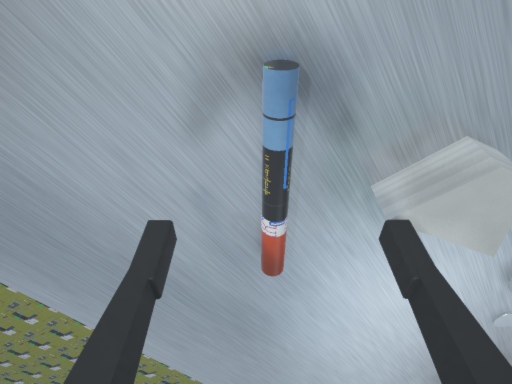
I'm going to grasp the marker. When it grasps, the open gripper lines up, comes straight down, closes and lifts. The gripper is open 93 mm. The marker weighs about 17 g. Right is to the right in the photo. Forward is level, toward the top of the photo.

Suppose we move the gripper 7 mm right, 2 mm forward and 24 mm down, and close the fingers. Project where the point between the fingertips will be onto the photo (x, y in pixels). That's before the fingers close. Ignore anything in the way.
(288, 192)

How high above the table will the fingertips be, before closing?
25 mm

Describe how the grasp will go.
The fingers miss it, and close on air.

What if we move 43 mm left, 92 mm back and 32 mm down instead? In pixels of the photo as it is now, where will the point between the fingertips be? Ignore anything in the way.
(209, 288)

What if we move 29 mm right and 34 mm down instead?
(329, 184)

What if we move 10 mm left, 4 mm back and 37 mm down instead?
(255, 186)

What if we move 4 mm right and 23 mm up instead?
(292, 272)

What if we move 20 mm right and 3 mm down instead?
(320, 225)

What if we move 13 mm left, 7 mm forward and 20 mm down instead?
(250, 190)

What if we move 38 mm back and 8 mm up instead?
(275, 293)
